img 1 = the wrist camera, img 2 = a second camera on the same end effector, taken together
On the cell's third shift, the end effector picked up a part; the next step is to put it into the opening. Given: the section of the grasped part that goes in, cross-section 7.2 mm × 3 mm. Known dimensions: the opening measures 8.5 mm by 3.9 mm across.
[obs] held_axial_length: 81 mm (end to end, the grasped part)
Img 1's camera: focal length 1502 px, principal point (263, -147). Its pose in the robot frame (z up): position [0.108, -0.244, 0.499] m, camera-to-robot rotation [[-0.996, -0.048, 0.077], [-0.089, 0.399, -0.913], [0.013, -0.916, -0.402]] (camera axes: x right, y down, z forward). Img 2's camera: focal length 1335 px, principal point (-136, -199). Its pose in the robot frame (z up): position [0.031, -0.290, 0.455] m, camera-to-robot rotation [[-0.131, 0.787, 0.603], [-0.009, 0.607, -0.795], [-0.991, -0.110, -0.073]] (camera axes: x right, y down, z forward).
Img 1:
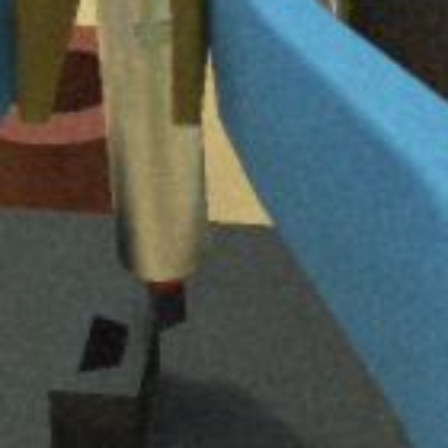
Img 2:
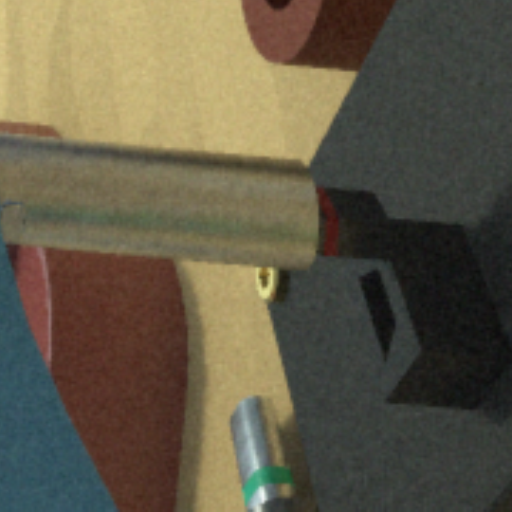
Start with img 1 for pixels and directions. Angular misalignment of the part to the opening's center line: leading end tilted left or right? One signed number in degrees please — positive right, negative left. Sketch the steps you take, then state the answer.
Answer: Leading end at (167, 309)
30 mm back along its center line: (148, 43)
If it were straight, that would be at (163, 50)
The difference has a component of 14.7 px left
At about 10.83 px/mm, that's 14.7 / 10.83 = 1.4 mm
Its tail end leans asin(1.4 / 30) = 3° that way, so its leading end points right
Final answer: +3
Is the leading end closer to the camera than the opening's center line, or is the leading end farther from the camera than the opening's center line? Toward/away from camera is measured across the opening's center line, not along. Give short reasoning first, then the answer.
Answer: Img 1: leading end at (167, 309), opening at (105, 344)
Img 2: leading end at (379, 221), opening at (379, 307)
Let g be the gap along the axis, d the offset away from img 1's camera, and s the offset to the right in img 1
s ≈ 6.2 mm
In img 1 it looks 2.9 mm out along the axis: 0.75 g + 0.66 d - 0.02 s = 2.9
In img 2 it looks -7.2 mm across the axis (down is positive): -0.72 d - 0.7 s = -7.2
Solving: g = 0.5 mm, d = 4.0 mm
Final answer: farther
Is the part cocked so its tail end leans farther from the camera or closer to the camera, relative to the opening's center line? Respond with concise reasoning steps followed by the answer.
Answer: Leading end at (167, 309)
30 mm back along its center line: (148, 43)
If it were straight, that would be at (163, 50)
The difference has a component of 8.7 px farther from the camera
At about 5.61 px/mm, that's 8.7 / 5.61 = 1.6 mm
Its tail end leans asin(1.6 / 30) = 3° that way, so its leading end points closer to the camera
Final answer: farther
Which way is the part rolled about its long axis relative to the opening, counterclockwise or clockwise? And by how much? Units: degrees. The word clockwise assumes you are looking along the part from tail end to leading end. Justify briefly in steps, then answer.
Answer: Across its leading end, its midline runs from (152, 312) to (182, 306)
Matched to the opening, that would run from (152, 308) to (182, 309)
So it's rolled about 19° counterclockwise
Final answer: 19° counterclockwise
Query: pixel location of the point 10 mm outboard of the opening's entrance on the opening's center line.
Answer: (102, 261)
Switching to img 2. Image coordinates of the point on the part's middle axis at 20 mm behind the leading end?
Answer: (157, 201)
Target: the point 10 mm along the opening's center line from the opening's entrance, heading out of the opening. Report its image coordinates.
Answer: (270, 298)
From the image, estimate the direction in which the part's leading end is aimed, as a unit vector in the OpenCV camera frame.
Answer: [1.00, 0.09, 0.01]
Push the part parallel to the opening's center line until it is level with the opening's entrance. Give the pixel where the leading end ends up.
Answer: (383, 222)
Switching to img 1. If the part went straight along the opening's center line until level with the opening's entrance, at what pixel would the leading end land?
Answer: (167, 312)
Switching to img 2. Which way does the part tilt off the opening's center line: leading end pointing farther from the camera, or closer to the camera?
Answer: closer
